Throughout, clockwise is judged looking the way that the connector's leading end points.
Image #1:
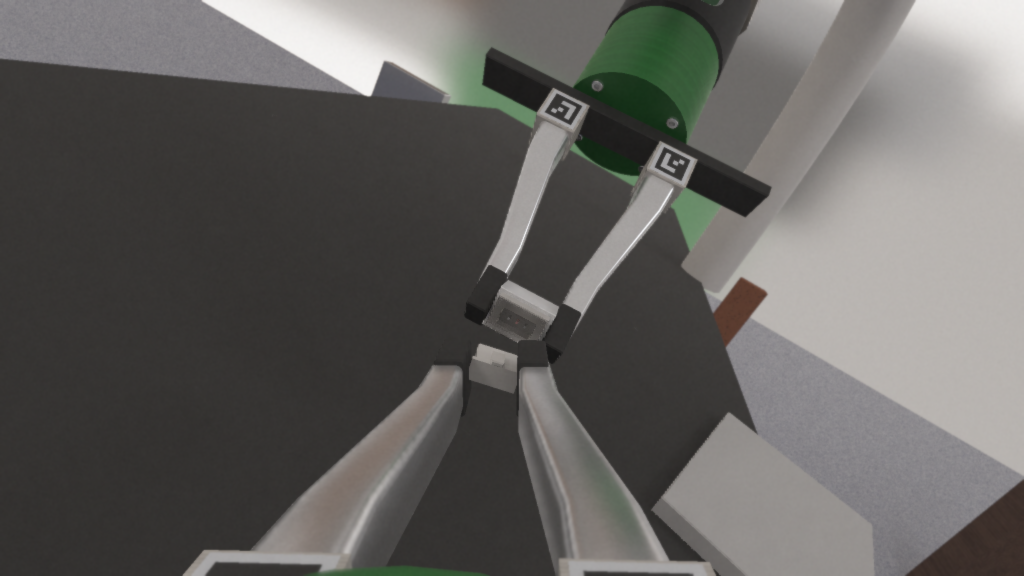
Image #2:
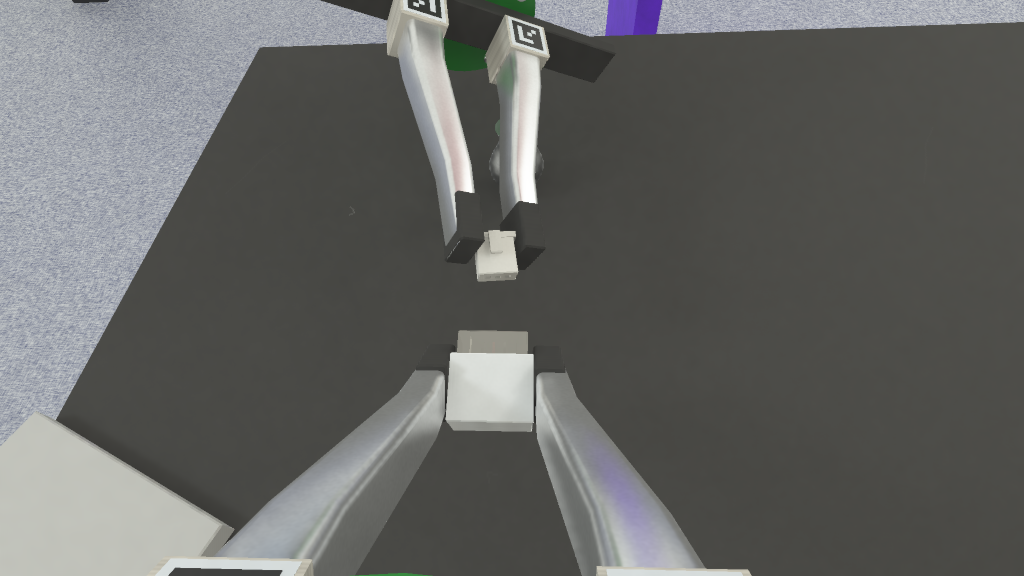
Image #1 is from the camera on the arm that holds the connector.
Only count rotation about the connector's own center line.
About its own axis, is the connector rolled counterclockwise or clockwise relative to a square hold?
Clockwise
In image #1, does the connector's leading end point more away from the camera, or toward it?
Away
